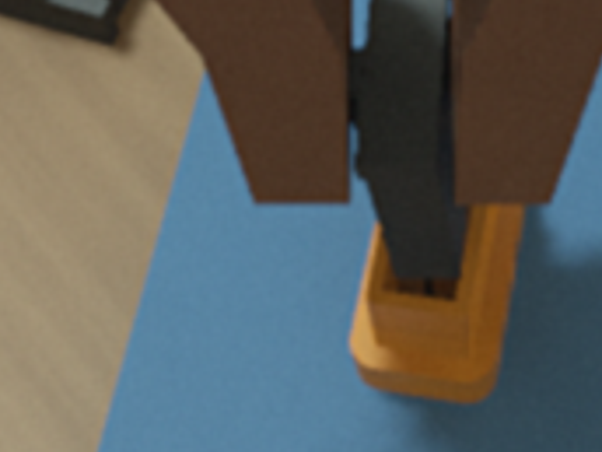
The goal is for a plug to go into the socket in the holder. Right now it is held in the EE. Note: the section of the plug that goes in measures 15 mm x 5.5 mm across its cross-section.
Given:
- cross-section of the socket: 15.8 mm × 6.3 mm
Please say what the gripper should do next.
Swing the plug's rear end 4 deg to the right, pivoting on its leading end. Turn it 7 deg clockwise, as seen from its rear end. Then guide it straight in.
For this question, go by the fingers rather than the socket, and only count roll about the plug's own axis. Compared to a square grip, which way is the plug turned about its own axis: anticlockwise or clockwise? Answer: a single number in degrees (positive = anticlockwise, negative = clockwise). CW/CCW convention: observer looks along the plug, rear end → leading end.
-4
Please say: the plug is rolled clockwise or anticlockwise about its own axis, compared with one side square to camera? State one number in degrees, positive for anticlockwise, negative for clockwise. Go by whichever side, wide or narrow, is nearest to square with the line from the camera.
-16
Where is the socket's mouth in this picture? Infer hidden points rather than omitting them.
(435, 211)
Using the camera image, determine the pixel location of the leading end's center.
(434, 197)
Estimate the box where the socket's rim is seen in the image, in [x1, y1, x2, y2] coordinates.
[380, 126, 486, 302]
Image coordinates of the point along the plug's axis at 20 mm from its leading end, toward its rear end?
(402, 72)
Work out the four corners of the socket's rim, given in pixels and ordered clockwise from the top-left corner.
(415, 126), (486, 135), (455, 302), (380, 290)
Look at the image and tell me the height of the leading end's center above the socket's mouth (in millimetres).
2.4 mm
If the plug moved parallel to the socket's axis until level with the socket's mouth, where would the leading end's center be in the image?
(435, 210)
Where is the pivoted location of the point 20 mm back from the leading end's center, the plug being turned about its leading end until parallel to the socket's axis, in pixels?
(421, 74)
